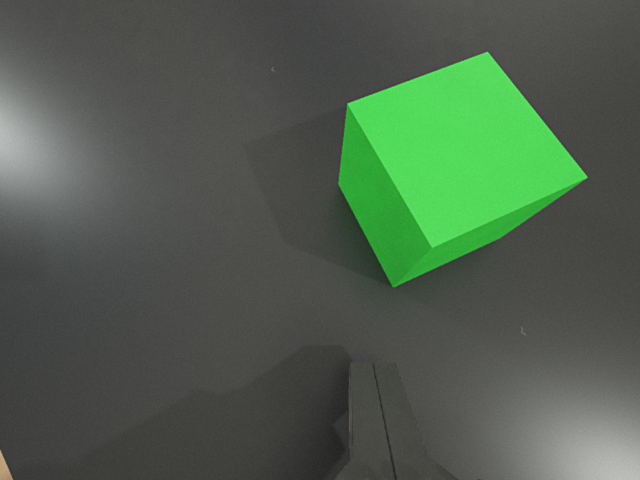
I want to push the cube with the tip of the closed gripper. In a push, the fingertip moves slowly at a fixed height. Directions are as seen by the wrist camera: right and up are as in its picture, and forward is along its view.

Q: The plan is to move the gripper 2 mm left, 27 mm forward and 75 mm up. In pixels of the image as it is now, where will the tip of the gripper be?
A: (357, 194)

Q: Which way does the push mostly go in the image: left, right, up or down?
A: up

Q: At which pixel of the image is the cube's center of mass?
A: (435, 181)

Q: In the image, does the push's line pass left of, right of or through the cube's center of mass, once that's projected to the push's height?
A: Left of it

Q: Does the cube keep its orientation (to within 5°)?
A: No
